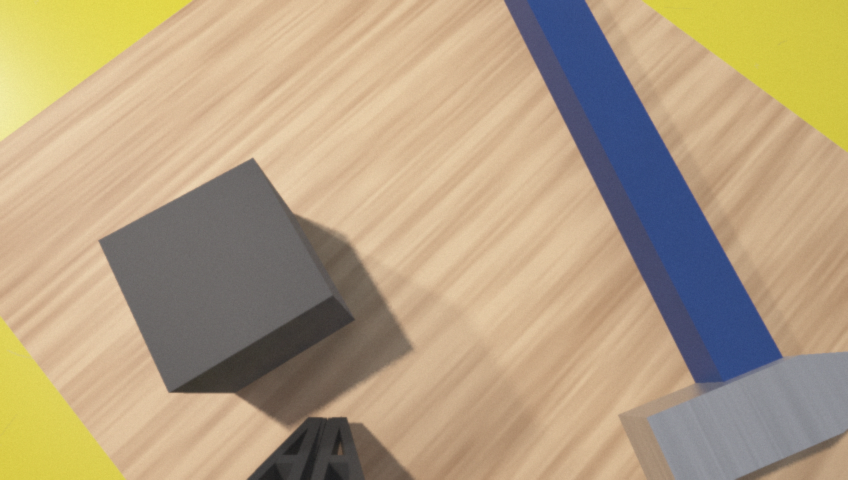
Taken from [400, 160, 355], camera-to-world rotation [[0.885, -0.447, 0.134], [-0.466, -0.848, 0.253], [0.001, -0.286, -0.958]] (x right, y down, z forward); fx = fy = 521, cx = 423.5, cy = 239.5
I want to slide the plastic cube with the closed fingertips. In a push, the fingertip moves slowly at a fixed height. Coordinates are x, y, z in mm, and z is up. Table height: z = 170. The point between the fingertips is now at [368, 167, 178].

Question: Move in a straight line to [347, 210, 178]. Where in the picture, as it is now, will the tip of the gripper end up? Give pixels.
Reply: [215, 333]

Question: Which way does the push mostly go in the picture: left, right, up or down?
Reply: left

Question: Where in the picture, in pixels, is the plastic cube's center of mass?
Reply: [242, 285]

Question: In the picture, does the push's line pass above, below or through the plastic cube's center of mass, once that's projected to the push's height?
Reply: Below it

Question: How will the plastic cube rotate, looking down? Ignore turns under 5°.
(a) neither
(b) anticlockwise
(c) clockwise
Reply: c

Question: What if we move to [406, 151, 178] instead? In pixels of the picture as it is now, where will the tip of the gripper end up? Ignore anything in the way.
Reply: [454, 410]
